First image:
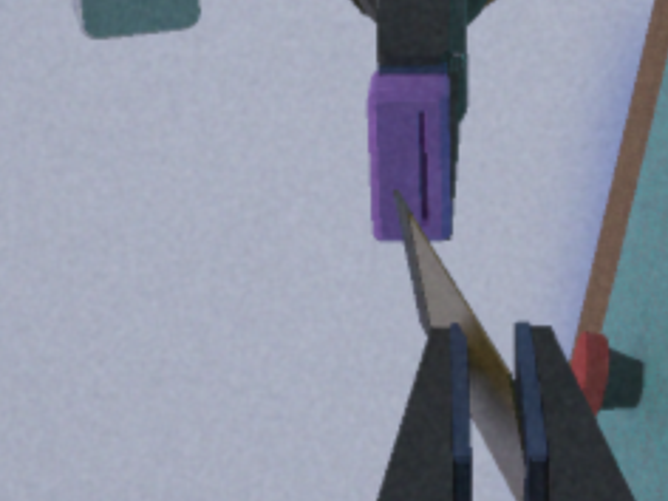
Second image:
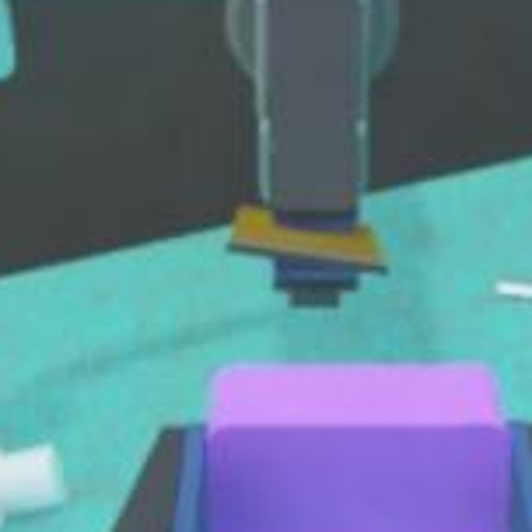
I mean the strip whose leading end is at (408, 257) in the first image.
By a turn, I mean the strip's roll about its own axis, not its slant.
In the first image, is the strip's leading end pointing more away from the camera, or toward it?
Away

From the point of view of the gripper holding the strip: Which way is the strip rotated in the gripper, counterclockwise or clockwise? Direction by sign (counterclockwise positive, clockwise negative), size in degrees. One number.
9

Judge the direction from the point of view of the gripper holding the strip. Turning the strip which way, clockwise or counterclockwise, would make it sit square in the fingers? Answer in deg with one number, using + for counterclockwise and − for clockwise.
-9
